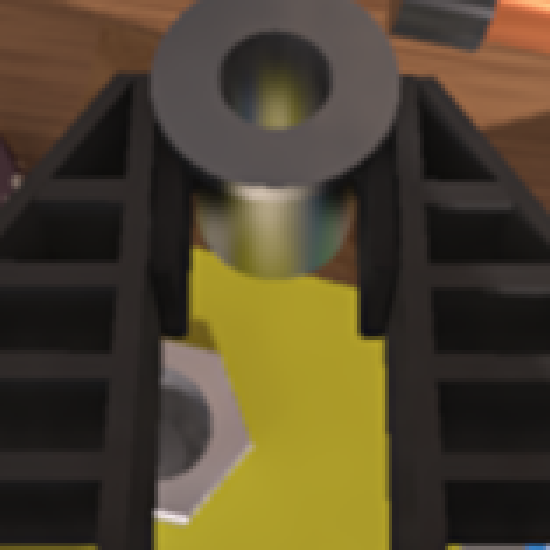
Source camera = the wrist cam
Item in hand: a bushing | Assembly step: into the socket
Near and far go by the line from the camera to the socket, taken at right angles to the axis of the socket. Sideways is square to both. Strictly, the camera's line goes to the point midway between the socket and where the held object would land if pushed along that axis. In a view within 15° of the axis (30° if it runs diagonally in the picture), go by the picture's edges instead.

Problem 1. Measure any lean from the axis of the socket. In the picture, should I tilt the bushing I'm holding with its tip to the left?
Yes
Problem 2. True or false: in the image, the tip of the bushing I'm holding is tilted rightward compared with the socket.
True
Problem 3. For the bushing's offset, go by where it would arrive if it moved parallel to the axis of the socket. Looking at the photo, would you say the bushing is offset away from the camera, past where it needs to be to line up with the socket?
Yes
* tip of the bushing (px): (274, 209)
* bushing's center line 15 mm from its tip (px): (275, 128)
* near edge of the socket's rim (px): (125, 473)
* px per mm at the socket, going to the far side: 7.3
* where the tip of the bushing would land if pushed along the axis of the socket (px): (164, 398)
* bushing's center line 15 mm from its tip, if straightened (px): (318, 135)
